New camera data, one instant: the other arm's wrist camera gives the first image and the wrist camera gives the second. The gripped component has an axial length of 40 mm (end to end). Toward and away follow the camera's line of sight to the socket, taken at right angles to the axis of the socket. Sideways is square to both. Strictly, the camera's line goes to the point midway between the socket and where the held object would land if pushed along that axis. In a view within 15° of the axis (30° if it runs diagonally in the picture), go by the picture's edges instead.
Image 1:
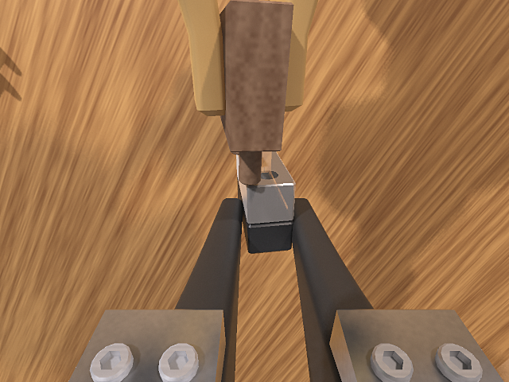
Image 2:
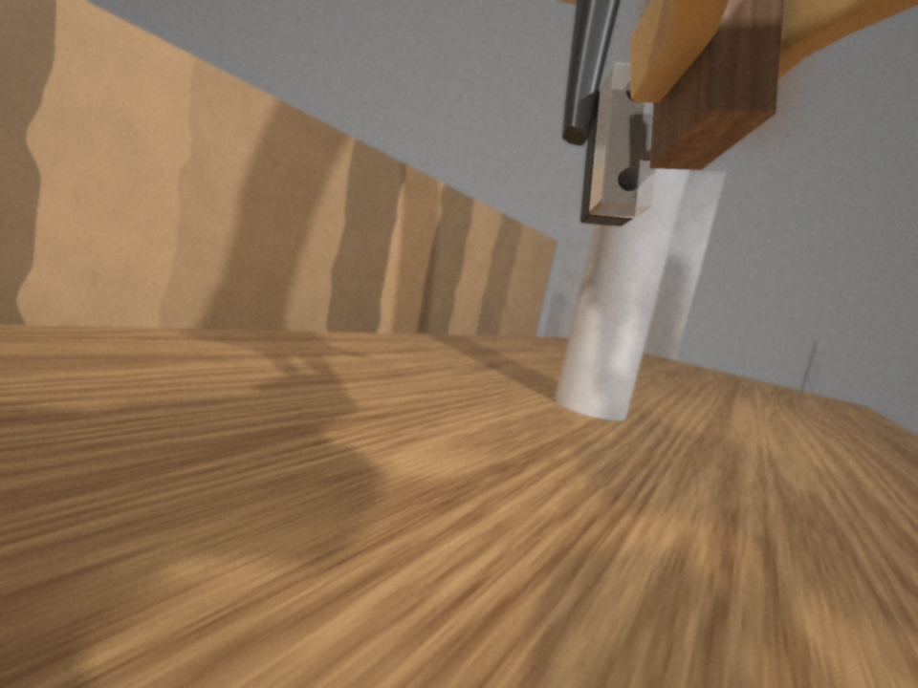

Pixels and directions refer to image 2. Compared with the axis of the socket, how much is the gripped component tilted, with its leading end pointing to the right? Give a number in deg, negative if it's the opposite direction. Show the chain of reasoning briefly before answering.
Leading end at [662, 110]
30 mm back along its center line: [720, 38]
If it were straight, that would be at [727, 39]
The difference has a component of 6.1 px to the left
At about 5.09 px/mm, that's 6.1 / 5.09 = 1.2 mm
Its back end leans asin(1.2 / 30) = 2° that way, so its leading end points to the right
Final answer: 2
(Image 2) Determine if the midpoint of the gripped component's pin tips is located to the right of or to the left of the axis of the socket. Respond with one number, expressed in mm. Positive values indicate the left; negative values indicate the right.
-1.3
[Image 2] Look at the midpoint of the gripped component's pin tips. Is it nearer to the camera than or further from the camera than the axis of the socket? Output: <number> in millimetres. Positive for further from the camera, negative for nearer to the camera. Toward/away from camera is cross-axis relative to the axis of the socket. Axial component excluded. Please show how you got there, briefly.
Image 2: leading end at [662, 110], socket at [633, 134]
Image 1: leading end at [243, 165], socket at [261, 160]
Let g be the gap along the axis, d the offset away from image 2's camera, and s the offset to the right in image 2
s ≈ 1.3 mm
In image 2 it looks 8.3 mm out along the axis: 0.48 g + 0.88 d - 0.01 s = 8.3
In image 1 it looks -1.5 mm out along the axis: 0.93 g - 0.32 d + 0.17 s = -1.5
Solving: g = 1.2 mm, d = 8.8 mm
Final answer: 8.8
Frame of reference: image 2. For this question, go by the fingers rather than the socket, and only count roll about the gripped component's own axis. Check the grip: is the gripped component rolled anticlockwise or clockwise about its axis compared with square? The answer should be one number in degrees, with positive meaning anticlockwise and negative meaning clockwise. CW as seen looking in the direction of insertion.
-3
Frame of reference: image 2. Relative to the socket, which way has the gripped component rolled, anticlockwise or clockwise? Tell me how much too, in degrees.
anticlockwise, 2°
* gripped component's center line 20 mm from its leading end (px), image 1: [245, 97]
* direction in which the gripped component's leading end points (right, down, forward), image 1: [-0.04, 0.89, 0.45]
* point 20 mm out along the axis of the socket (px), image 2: [667, 97]
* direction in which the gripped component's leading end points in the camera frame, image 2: [0.05, -0.02, 1.00]
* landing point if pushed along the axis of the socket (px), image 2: [660, 112]
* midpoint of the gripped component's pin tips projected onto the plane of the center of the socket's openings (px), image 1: [243, 169]
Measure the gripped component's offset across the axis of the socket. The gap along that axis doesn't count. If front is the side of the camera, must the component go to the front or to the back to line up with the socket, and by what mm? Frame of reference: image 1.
To the back, 7.0 mm.
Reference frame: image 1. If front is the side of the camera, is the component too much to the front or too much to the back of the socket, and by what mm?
Too much to the front, 7.0 mm.
